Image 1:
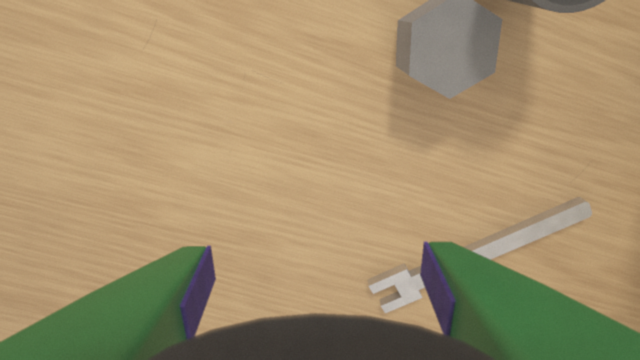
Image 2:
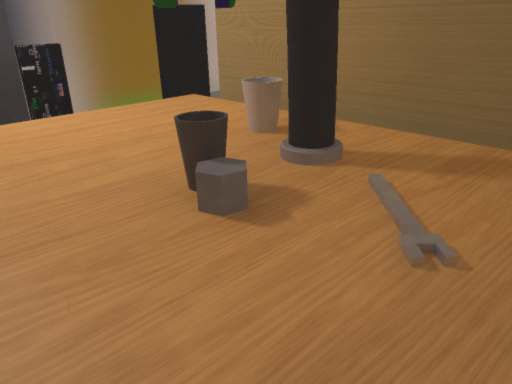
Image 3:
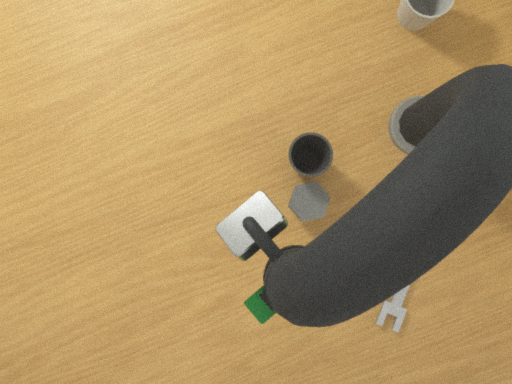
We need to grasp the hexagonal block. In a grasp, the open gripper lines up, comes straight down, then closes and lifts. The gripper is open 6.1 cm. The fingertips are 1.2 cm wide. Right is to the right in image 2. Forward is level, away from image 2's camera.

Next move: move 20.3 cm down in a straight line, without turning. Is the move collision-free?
No.
